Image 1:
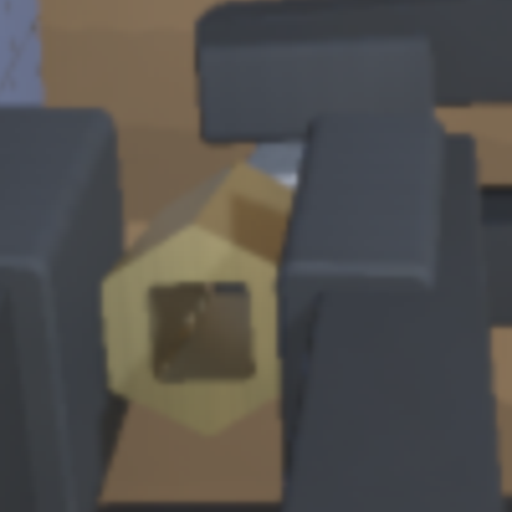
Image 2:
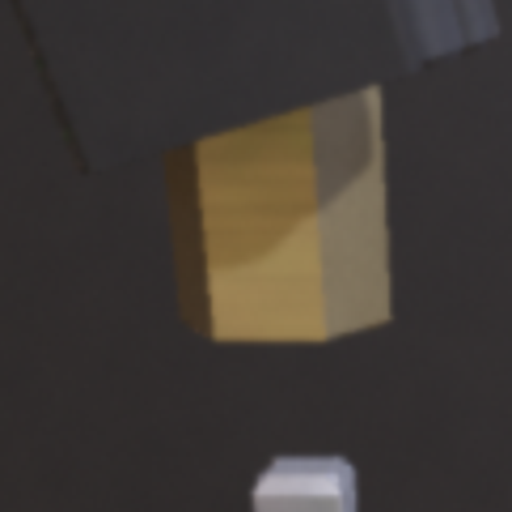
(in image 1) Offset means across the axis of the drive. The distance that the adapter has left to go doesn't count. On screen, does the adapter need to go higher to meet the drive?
Yes
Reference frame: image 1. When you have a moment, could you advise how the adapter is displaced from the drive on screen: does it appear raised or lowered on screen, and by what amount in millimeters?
Lowered, 1 mm
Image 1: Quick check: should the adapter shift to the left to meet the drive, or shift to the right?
It should shift to the right.
